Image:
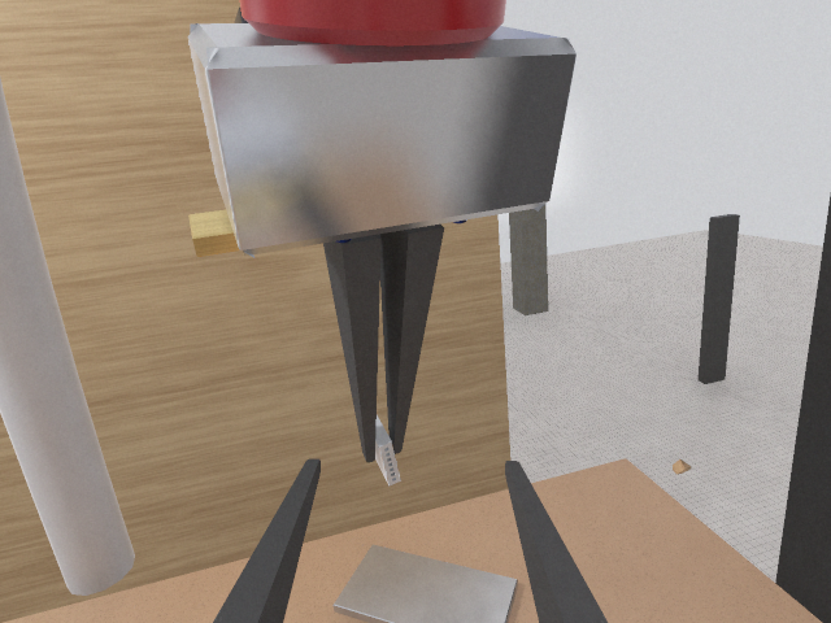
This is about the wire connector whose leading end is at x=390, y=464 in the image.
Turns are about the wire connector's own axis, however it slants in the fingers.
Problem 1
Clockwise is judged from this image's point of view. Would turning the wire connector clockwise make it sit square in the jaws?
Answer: Yes

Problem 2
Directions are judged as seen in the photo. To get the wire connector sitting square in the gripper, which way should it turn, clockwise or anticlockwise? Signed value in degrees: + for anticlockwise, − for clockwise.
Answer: -8

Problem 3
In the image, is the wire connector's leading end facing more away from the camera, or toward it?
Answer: Toward
